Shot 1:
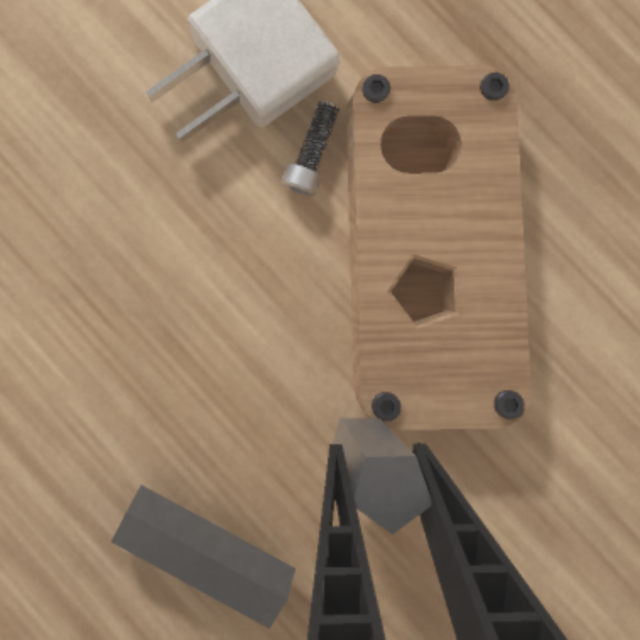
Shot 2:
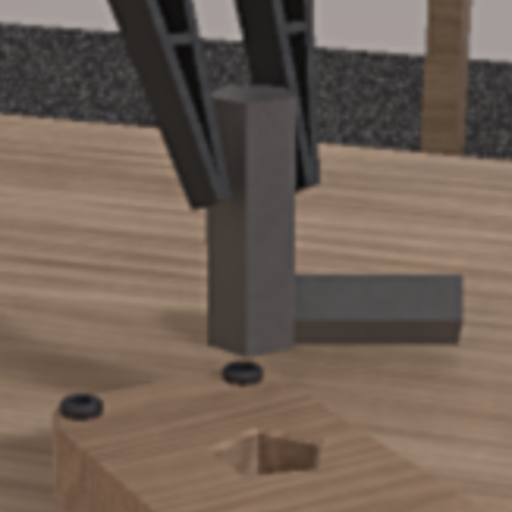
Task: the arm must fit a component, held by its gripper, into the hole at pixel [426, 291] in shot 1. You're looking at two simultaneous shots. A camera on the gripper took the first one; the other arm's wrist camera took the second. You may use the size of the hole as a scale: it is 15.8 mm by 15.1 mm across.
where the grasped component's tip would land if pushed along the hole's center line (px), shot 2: [252, 354]

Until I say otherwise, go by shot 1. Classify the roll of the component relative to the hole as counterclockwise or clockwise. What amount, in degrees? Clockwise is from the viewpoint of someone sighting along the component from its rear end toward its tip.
counterclockwise, 18 degrees

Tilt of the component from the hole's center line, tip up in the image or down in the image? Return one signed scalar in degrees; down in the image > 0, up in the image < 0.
-1

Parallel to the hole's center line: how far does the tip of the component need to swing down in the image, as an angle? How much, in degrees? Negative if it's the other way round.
1
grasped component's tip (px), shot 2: [252, 342]
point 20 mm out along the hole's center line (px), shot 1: [448, 289]
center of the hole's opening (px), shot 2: [269, 451]
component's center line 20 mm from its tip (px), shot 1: [373, 464]
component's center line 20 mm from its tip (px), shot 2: [252, 226]

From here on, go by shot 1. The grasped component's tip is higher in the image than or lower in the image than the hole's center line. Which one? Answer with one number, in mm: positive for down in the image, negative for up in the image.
35

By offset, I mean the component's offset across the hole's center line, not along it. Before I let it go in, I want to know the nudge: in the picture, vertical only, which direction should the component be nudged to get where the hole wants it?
Up
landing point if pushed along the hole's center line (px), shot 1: [358, 443]
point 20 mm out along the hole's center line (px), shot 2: [270, 323]
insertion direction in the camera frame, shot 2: [-0.01, 0.90, 0.43]

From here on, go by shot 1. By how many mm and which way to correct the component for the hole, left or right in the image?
16 mm right

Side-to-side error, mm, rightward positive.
-16 mm
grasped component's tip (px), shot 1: [359, 444]

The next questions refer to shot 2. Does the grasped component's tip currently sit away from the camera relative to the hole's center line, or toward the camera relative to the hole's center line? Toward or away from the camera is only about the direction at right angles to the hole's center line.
away

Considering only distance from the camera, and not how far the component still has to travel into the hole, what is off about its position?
It is too far from the camera

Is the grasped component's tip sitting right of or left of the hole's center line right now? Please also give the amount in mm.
left, 3 mm

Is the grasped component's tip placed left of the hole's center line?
yes

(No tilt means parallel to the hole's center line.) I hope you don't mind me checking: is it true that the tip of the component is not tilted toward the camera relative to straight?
No
